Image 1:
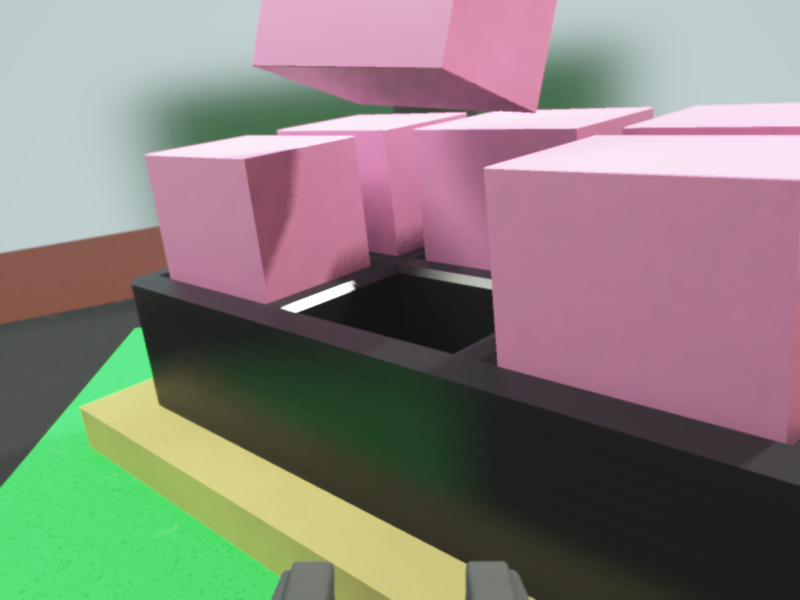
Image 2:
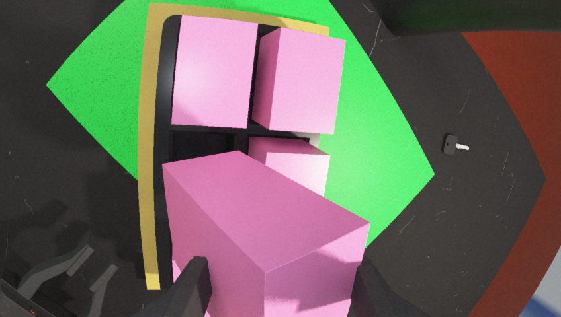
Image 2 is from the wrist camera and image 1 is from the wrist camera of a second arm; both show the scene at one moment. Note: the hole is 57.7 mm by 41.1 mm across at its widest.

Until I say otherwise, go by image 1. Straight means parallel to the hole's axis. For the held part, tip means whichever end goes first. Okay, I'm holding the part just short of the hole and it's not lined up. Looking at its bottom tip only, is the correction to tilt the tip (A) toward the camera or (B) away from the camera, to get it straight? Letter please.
B

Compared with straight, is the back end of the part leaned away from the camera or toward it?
Away from the camera

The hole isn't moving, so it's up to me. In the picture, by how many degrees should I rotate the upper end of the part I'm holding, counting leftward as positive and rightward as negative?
16°

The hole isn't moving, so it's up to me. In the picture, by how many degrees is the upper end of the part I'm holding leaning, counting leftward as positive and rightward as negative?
-16°

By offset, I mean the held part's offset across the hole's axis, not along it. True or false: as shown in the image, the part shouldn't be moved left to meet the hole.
True
